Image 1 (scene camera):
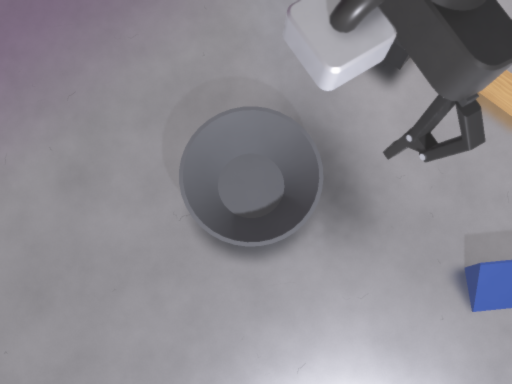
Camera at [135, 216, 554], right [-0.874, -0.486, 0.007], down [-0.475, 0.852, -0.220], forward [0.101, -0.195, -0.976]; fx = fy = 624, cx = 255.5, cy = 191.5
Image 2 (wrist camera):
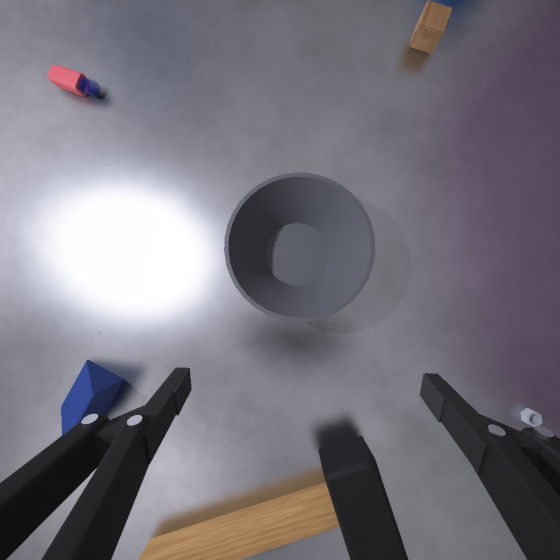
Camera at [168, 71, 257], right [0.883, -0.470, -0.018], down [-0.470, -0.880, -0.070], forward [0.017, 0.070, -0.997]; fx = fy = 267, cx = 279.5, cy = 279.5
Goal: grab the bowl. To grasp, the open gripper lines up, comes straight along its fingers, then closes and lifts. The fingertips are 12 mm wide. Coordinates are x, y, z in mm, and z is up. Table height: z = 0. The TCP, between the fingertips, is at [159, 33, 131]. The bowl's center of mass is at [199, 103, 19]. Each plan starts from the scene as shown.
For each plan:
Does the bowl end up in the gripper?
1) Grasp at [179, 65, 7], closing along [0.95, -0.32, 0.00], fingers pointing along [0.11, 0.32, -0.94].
No
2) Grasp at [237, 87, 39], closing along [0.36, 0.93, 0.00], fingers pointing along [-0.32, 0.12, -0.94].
No
